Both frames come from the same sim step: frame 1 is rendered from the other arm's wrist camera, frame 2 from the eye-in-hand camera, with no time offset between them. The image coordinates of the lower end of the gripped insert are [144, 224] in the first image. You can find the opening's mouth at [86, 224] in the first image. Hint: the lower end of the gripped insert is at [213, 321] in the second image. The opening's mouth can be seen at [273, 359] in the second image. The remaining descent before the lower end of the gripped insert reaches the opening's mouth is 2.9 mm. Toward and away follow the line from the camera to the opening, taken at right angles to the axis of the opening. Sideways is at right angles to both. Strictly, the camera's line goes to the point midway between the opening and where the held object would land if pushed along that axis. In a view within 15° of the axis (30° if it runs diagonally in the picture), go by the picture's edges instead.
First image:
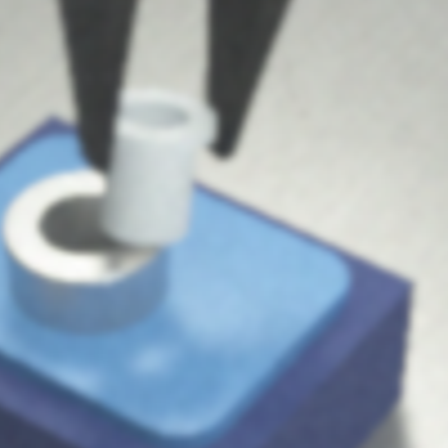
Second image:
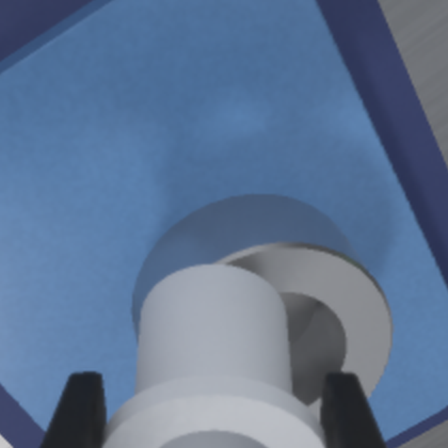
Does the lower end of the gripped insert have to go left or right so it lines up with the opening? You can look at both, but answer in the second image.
Right
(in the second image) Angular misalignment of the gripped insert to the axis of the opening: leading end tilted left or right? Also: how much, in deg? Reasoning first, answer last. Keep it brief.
Leading end at [213, 321]
10 mm back along its center line: [213, 402]
If it were straight, that would be at [237, 384]
The difference has a component of 29.9 px left
At about 12.16 px/mm, that's 29.9 / 12.16 = 2.5 mm
Its back end leans asin(2.5 / 10) = 14° that way, so its leading end points right
=> Right, 14 degrees
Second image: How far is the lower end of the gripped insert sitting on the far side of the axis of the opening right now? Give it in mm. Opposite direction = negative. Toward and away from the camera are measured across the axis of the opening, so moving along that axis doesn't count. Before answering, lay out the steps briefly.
The second image: leading end at [213, 321], opening at [273, 359]
The first image: leading end at [144, 224], opening at [86, 224]
Let g be the gap along the axis, d the offset away from the second image's camera, and s the offset to the right in the second image
s ≈ -3.8 mm
In the second image it looks -5.3 mm out along the axis: 0.6 g + 0.8 d + 0.03 s = -5.3
In the first image it looks 8.5 mm across the axis (right is positive): -0.65 d - 0.76 s = 8.5
Solving: g = 2.9 mm, d = -8.6 mm
=> -8.6
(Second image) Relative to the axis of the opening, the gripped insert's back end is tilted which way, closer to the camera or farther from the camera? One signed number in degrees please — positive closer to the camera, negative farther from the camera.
-6
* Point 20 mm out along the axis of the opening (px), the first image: [79, 117]
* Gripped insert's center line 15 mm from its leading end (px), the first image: [152, 130]
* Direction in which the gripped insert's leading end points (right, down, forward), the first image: [-0.11, 0.84, 0.53]
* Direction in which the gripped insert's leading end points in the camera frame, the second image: [0.00, -0.72, 0.70]
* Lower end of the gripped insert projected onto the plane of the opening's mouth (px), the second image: [207, 305]
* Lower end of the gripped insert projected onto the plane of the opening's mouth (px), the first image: [144, 238]
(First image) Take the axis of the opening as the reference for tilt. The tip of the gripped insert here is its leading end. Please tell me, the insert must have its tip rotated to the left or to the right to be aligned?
To the right.
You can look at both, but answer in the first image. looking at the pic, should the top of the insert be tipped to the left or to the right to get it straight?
left
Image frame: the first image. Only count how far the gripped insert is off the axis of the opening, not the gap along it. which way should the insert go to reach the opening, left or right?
left
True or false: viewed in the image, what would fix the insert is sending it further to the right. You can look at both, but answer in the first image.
False
